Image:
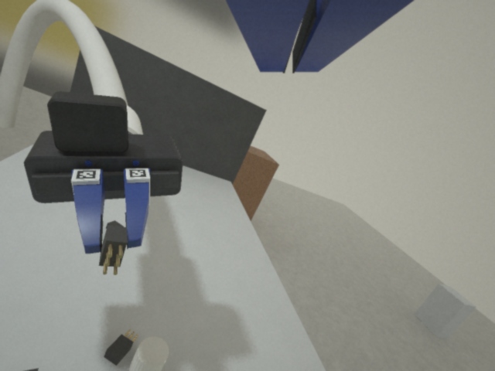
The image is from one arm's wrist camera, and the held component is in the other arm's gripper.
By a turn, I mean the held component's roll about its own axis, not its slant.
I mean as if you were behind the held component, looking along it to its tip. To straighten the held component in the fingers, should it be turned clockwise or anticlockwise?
Clockwise
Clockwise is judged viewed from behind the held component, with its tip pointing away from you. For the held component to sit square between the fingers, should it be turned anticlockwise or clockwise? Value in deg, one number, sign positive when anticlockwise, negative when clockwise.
-16
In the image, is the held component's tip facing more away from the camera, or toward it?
Toward
